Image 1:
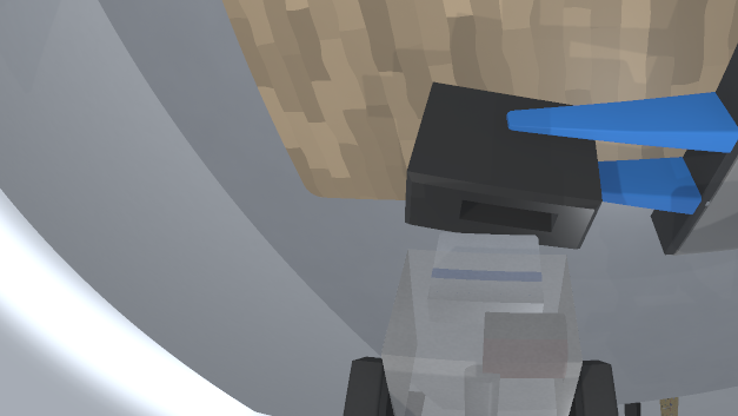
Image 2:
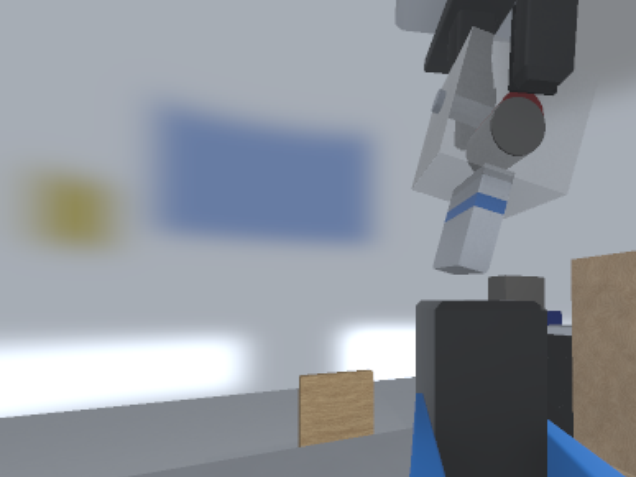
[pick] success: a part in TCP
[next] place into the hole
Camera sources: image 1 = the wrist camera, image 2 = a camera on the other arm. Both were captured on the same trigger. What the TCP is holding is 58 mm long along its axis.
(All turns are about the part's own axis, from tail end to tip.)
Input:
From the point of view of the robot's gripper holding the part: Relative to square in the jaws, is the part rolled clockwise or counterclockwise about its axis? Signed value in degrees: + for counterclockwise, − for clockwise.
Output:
0
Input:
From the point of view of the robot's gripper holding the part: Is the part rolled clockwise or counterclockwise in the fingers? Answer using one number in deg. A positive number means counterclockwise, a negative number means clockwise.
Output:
0
